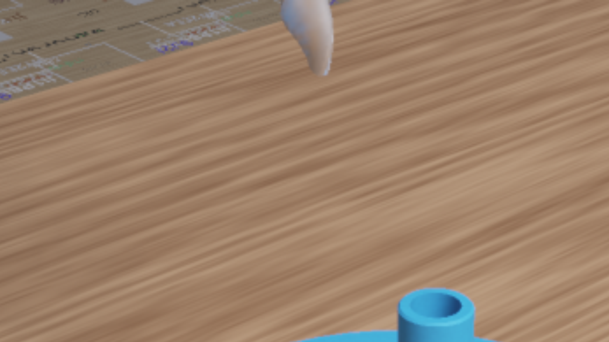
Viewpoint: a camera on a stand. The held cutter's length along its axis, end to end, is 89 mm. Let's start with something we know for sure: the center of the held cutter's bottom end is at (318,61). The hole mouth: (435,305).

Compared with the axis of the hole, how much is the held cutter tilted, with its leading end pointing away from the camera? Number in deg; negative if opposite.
18

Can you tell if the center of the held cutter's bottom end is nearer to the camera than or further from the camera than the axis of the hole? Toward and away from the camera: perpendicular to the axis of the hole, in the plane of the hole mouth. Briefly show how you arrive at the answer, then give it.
Leading end at (318,61), hole at (435,305)
Gap along the axis ≈ 34.9 mm
Pushed straight in, it lands at (325,273)
Its miss has a component of 31.6 px further from the camera
Scale that way ≈ 3.08 px/mm
Offset = 31.6 / 3.08 = 10.3 mm
Final answer: Further

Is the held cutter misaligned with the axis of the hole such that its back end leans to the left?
Yes

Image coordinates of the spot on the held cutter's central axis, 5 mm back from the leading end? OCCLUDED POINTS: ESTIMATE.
(311,33)

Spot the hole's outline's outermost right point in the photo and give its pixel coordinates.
(462,305)

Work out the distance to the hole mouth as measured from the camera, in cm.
27.2 cm

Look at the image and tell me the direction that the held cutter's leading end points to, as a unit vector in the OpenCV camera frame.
[0.09, 0.60, 0.80]

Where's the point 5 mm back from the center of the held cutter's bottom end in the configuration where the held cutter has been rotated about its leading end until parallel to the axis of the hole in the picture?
(317,28)

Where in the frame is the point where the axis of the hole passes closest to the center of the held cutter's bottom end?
(437,89)
